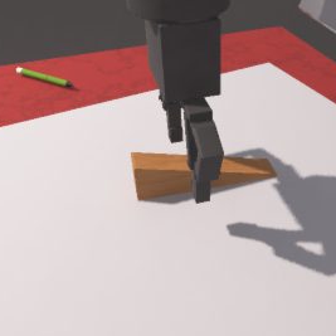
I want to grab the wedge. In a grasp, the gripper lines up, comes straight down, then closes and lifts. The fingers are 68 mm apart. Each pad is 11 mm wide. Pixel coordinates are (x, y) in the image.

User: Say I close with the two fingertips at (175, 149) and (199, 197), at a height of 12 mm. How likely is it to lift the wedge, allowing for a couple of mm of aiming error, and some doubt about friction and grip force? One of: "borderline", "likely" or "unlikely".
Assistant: likely
